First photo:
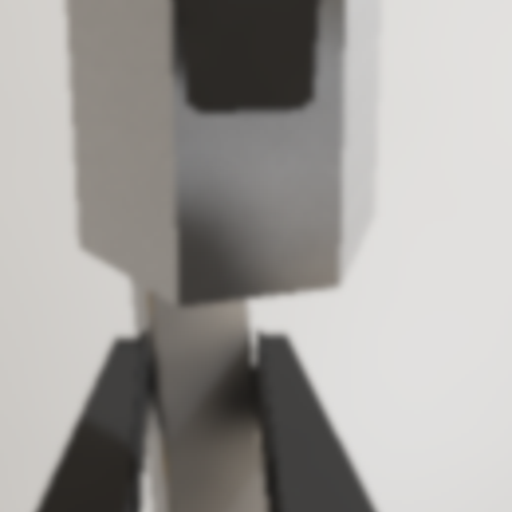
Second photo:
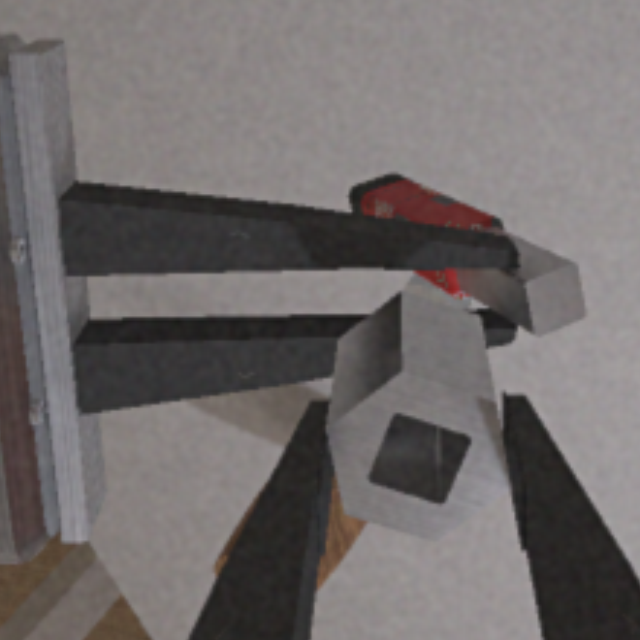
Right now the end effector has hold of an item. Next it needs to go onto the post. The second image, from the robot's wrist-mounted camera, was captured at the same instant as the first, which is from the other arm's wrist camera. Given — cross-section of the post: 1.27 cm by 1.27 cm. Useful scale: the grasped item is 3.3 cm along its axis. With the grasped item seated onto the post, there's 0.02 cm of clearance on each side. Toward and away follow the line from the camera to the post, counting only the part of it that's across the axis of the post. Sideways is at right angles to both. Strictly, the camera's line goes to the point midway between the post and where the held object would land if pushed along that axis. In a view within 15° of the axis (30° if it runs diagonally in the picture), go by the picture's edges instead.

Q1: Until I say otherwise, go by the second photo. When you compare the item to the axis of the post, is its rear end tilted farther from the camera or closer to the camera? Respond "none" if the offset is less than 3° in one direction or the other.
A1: Closer
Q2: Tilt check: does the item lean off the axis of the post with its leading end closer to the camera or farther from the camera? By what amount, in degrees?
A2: 17° farther
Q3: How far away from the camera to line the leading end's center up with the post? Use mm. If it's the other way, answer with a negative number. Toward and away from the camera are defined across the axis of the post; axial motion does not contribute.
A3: 23.7
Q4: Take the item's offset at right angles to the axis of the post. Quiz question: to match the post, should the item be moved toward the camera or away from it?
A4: Away from it
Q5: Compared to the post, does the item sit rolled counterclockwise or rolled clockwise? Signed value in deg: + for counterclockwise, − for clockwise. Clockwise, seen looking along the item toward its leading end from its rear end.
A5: -33
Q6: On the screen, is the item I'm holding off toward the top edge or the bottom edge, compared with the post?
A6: bottom
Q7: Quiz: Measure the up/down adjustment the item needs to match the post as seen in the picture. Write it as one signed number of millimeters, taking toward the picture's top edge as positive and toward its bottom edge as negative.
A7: +25.4 mm
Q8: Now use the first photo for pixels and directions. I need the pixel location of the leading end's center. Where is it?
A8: [230, 234]
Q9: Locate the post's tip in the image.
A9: [185, 265]
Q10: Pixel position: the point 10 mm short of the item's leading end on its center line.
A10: [229, 143]
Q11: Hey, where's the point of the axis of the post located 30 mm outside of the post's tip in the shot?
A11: [163, 28]
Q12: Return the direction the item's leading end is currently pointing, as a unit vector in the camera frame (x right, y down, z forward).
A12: [0.01, 0.94, 0.34]
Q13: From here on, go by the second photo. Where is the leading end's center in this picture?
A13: [416, 364]
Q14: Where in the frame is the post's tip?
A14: [556, 300]
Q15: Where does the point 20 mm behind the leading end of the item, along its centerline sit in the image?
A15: [418, 417]
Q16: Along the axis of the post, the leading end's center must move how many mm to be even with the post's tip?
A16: 5.9 mm
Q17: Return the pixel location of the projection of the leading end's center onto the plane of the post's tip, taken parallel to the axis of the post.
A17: [403, 353]
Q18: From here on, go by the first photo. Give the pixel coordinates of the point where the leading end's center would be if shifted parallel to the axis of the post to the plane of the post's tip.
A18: [236, 292]
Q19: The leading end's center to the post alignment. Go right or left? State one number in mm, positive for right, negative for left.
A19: -5.3
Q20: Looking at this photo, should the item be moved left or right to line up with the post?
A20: It should be moved left.
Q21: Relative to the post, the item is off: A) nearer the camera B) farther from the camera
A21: A
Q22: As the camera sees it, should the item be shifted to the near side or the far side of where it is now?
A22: the far side
